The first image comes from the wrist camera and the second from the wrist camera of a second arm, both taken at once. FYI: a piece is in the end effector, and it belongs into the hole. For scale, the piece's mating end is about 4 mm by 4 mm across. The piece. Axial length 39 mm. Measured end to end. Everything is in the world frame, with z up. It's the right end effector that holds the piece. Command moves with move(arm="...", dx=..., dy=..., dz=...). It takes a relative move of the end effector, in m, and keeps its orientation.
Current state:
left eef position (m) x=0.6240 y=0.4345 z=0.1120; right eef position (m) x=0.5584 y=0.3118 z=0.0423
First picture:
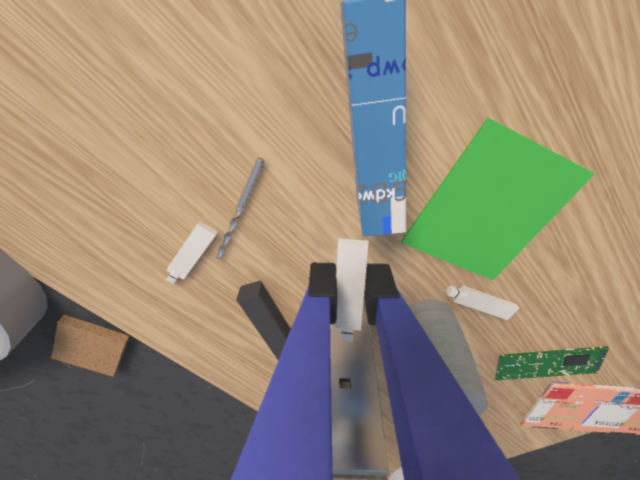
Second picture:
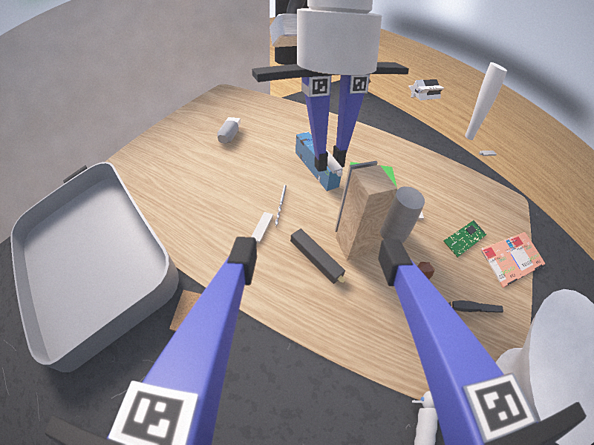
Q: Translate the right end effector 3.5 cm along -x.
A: move(arm="right", dx=-0.0350, dy=0.0000, dz=0.0000)
